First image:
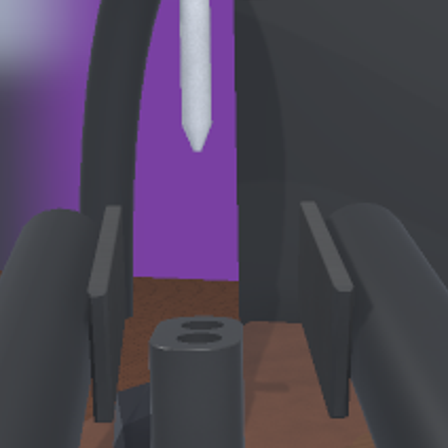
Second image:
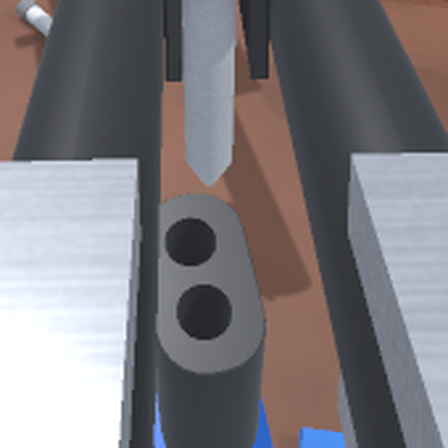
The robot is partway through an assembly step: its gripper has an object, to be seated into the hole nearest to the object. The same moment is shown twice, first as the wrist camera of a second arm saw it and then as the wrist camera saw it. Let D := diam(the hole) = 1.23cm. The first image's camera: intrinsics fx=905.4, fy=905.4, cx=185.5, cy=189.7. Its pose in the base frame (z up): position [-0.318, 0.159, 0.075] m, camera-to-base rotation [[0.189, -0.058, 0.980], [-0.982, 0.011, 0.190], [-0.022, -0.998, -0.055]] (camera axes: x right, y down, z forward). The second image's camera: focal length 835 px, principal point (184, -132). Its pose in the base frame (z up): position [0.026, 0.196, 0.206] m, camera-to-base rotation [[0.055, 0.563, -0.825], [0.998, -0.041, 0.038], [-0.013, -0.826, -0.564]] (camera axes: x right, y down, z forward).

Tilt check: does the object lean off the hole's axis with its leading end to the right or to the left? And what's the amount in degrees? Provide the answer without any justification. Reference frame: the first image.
0°

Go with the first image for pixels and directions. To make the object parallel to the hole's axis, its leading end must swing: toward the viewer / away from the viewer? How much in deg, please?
0°

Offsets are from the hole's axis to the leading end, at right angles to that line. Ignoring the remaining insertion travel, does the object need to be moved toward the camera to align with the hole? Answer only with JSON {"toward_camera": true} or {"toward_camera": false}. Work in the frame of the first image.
{"toward_camera": true}
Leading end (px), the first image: (197, 151)
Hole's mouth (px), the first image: (202, 325)
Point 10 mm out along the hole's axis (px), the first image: (201, 289)
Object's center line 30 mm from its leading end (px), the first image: (195, 43)
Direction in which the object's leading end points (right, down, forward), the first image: [0.02, 1.00, 0.06]
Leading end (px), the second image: (208, 181)
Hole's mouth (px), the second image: (204, 311)
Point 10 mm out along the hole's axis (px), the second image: (204, 286)
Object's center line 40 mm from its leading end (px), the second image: (209, 23)
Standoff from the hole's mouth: 48.8 mm
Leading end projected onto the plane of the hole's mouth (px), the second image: (207, 319)
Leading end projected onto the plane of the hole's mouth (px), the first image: (201, 323)
